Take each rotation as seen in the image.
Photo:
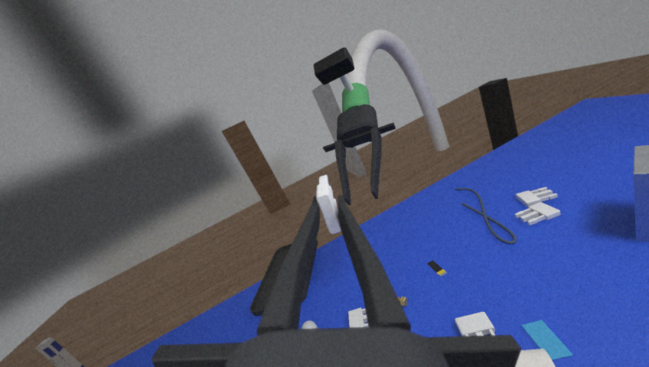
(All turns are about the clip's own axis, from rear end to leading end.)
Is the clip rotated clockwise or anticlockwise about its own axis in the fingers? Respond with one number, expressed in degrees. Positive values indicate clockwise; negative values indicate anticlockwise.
-16

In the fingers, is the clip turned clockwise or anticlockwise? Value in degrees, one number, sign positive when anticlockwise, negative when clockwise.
16
